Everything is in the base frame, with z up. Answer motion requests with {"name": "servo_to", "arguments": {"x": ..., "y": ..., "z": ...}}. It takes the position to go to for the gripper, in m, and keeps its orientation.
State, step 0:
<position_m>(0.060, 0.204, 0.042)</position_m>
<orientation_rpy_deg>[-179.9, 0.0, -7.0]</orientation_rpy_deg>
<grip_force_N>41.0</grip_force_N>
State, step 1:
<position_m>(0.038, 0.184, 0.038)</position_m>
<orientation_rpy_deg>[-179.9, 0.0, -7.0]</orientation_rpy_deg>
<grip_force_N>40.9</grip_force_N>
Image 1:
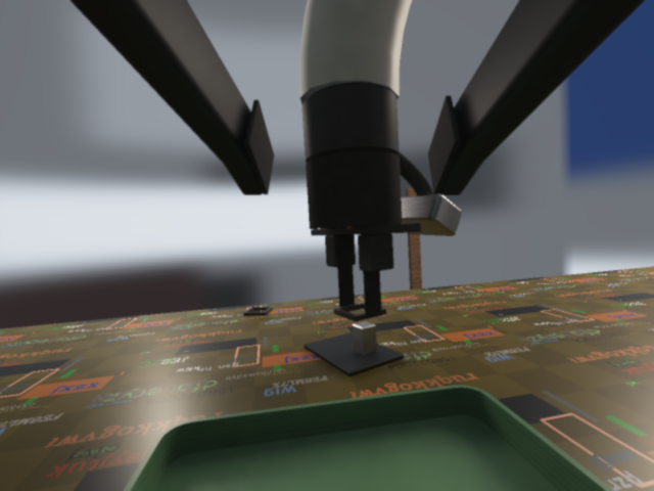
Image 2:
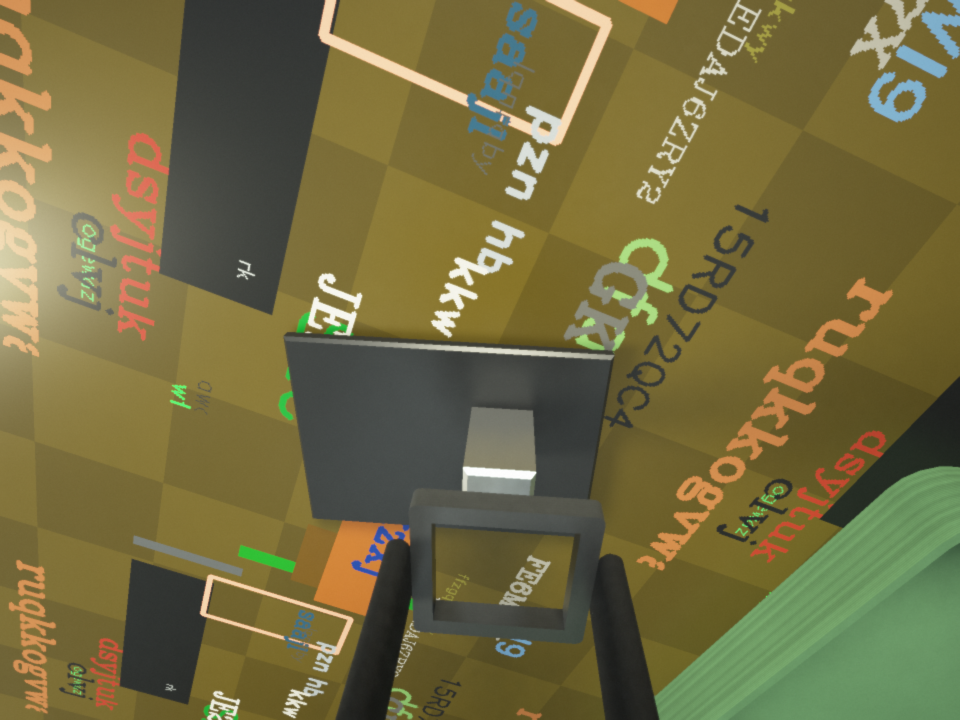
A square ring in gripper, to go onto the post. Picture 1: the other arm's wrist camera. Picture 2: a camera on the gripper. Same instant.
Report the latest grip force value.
40.9 N
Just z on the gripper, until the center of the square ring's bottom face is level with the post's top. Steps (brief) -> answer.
Now at (0.038, 0.184, 0.038)
Move by (0.000, 0.000, -0.009)
x: 0.038 + 0.000 = 0.038
y: 0.184 + 0.000 = 0.184
z: 0.038 - 0.009 = 0.029
Answer: {"name": "servo_to", "arguments": {"x": 0.038, "y": 0.184, "z": 0.029}}
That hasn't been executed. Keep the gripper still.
{"name": "servo_to", "arguments": {"x": 0.038, "y": 0.184, "z": 0.038}}
